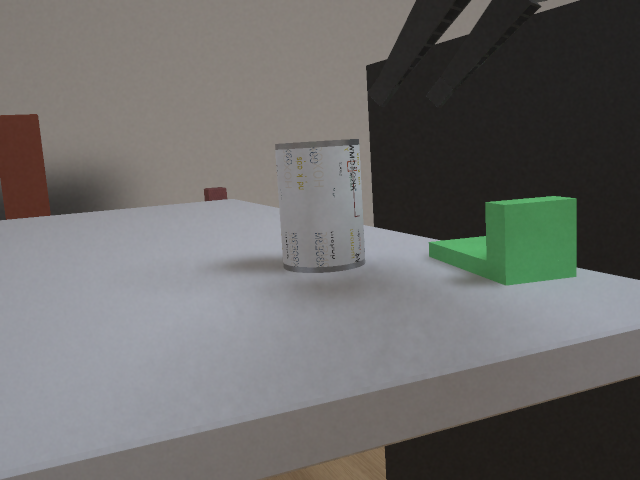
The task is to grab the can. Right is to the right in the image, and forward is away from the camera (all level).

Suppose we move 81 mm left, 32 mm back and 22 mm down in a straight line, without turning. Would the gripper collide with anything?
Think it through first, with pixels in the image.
Path of the gripper's tip: (406, 101) to (303, 135)
Height above the table: 136 mm to 114 mm
Nothing is in the way.
Answer: No
